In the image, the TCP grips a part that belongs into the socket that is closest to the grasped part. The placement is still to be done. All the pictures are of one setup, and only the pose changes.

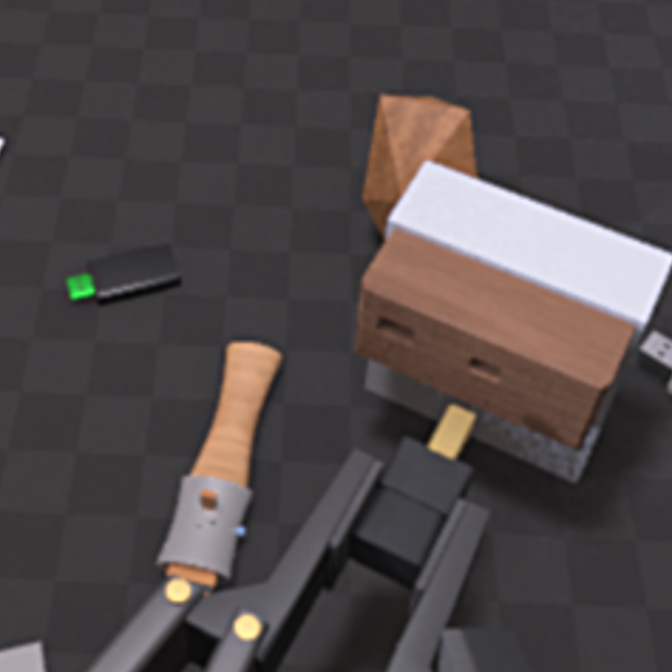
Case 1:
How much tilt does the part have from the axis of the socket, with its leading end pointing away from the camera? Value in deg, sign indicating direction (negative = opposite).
0.0
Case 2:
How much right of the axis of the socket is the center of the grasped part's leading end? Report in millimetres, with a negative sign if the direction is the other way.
0
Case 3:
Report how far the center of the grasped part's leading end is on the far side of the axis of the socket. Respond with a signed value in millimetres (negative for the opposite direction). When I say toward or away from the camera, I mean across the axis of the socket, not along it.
0
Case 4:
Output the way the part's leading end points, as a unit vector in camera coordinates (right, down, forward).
[0.48, -0.68, 0.56]
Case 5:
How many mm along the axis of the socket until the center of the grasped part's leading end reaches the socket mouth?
14 mm

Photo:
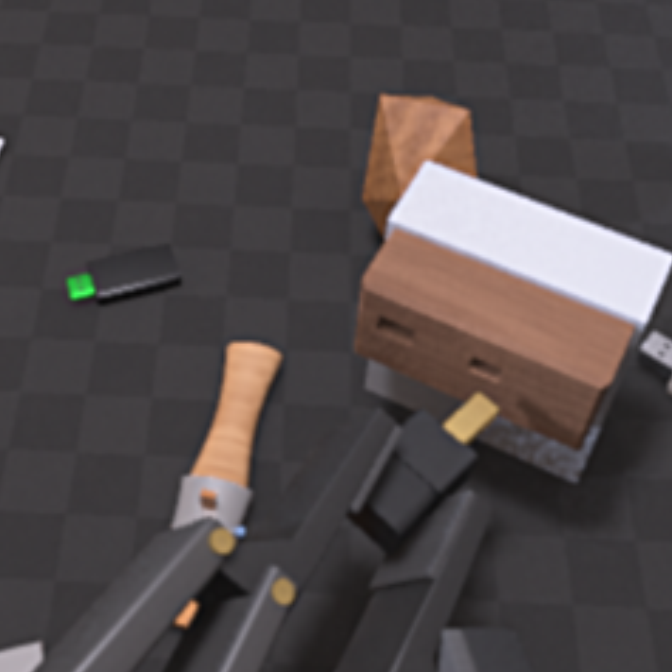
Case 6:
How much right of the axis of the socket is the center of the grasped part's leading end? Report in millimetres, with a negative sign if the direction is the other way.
4
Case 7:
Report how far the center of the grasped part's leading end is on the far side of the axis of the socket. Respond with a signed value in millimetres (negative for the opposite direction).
-1
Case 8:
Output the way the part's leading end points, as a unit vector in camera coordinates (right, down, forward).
[0.71, -0.53, 0.47]
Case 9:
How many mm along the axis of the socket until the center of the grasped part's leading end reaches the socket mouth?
9 mm

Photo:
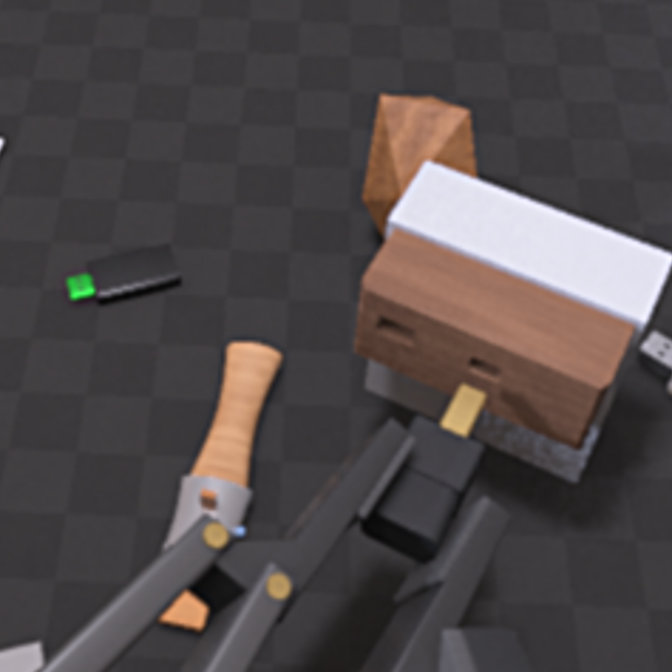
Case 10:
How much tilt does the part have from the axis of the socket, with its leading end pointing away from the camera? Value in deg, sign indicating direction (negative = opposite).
0.3
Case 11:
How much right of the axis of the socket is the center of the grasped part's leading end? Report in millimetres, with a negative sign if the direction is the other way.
0
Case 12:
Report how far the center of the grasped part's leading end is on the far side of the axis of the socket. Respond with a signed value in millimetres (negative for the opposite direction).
0
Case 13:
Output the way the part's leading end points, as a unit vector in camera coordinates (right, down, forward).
[0.48, -0.68, 0.56]
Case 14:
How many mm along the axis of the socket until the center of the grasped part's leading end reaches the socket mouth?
7 mm

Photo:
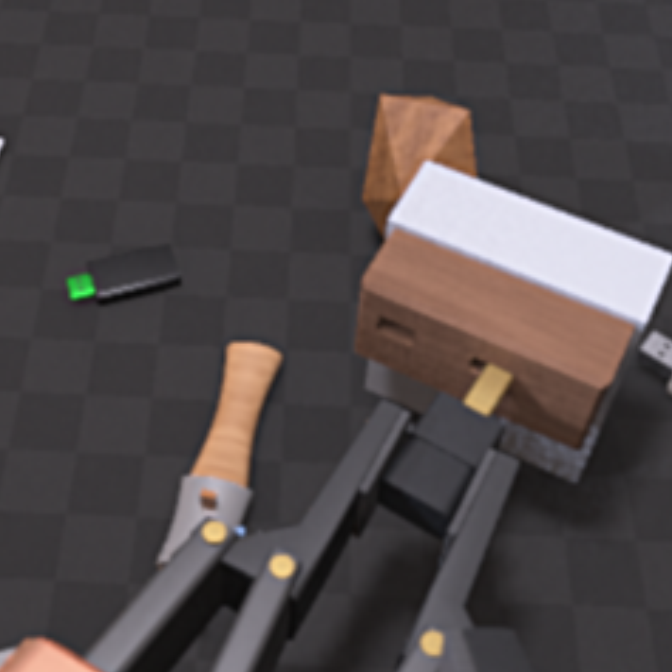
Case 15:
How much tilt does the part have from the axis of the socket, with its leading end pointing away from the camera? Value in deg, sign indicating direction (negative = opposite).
-1.8
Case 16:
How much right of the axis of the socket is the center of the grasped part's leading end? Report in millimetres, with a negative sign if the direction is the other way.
3
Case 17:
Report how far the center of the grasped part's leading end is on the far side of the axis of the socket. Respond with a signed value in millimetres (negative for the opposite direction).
-2
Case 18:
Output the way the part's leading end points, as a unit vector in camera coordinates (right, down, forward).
[0.55, -0.66, 0.52]
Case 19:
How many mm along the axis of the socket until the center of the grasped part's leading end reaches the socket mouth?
0 mm

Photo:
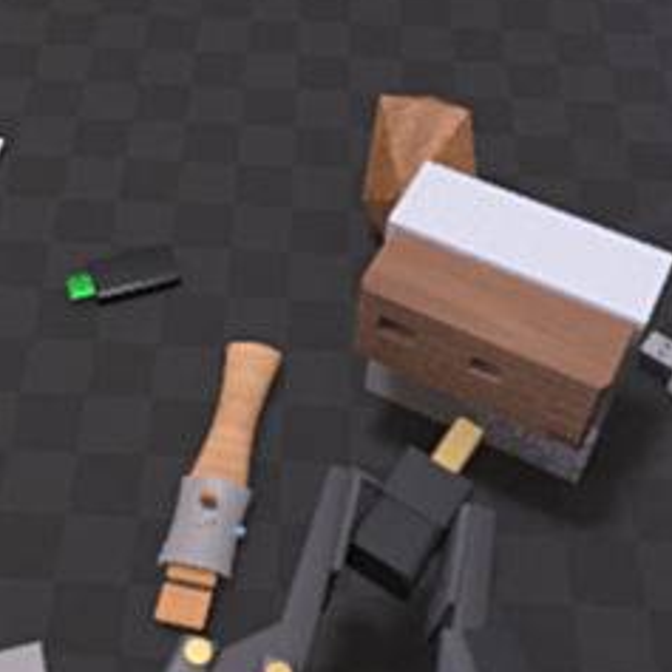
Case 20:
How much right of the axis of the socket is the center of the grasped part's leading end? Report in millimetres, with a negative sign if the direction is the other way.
3
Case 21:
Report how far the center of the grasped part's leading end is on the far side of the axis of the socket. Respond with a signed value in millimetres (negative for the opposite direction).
-1
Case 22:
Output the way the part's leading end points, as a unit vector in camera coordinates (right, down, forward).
[0.56, -0.63, 0.53]
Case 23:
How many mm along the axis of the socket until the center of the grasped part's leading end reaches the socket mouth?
17 mm
